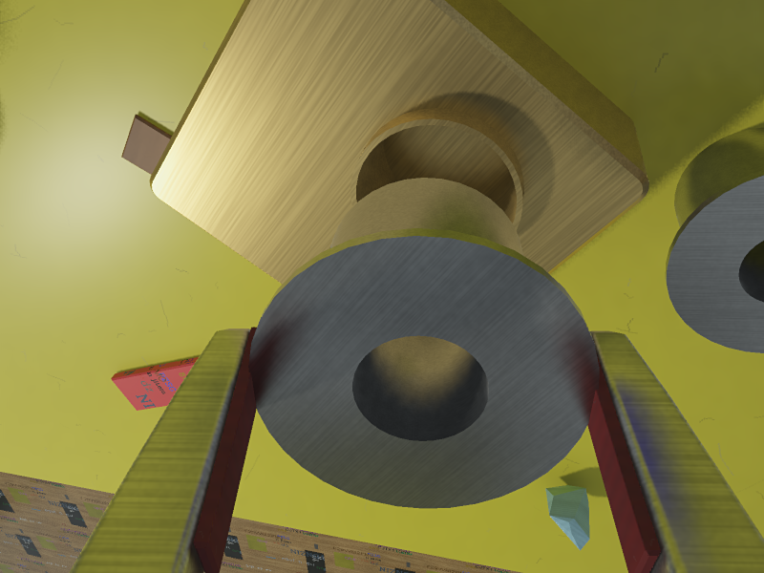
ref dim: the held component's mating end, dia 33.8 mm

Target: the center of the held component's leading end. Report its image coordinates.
x=425, y=268
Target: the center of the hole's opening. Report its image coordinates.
x=434, y=202
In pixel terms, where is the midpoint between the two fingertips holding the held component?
x=418, y=342
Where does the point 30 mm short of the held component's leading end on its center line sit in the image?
x=420, y=378
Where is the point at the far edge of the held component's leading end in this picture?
x=403, y=343
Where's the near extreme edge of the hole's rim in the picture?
x=455, y=128
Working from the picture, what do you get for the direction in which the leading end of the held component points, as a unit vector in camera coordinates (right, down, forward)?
[0.08, -0.52, 0.85]
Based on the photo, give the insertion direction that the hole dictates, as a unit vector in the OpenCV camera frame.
[0.21, -0.58, 0.78]
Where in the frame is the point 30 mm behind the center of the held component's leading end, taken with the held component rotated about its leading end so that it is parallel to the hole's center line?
x=390, y=390
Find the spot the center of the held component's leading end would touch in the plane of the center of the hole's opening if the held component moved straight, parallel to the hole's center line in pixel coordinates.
x=445, y=195
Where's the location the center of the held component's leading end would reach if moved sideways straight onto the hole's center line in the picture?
x=411, y=275
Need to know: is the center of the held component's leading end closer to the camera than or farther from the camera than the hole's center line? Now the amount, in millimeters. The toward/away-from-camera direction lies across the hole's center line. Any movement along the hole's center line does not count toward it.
closer, 2.2 mm
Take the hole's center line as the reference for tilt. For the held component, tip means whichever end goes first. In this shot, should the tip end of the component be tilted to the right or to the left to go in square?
It should be tilted to the right.
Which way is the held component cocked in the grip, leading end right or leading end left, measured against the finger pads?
right
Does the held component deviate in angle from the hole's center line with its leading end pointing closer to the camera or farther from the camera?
farther
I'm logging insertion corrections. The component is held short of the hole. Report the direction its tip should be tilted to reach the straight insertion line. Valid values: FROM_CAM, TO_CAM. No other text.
TO_CAM
